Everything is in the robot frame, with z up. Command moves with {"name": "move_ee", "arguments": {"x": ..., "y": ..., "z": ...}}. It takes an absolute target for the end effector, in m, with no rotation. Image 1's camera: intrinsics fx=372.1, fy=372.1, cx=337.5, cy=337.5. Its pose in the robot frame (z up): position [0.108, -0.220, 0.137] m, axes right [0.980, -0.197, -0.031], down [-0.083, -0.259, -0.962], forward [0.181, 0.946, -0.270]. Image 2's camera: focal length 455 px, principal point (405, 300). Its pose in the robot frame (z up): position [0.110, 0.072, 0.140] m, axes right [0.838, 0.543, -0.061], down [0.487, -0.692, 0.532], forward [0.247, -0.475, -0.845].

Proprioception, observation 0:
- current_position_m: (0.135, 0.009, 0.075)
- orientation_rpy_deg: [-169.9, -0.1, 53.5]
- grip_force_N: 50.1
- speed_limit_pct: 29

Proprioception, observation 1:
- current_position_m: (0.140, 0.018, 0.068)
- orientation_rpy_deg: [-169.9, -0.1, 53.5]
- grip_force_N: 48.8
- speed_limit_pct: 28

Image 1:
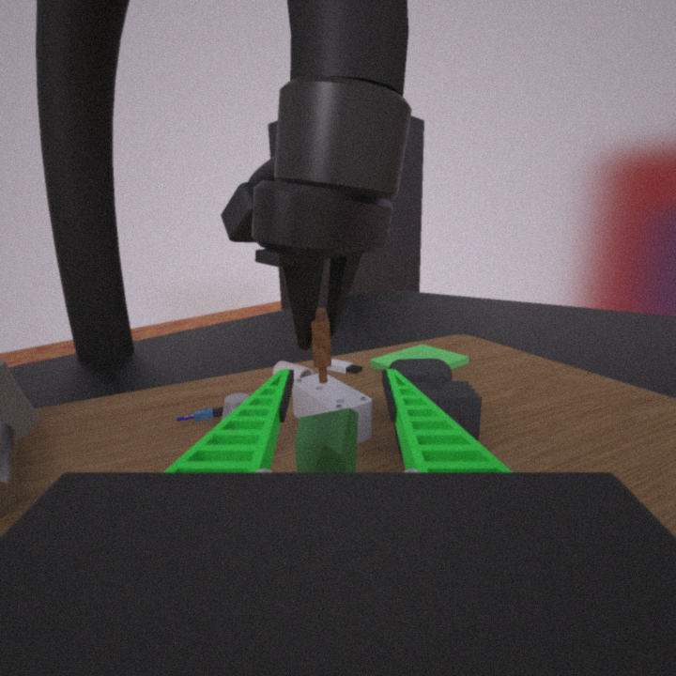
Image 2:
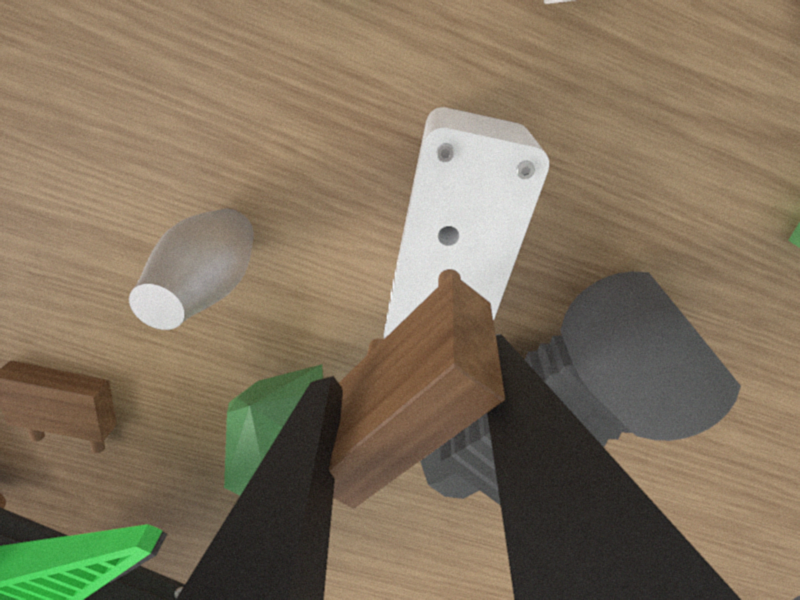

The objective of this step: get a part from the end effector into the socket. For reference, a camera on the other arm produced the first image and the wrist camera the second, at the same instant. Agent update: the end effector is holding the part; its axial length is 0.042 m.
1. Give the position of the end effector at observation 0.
(0.135, 0.009, 0.075)
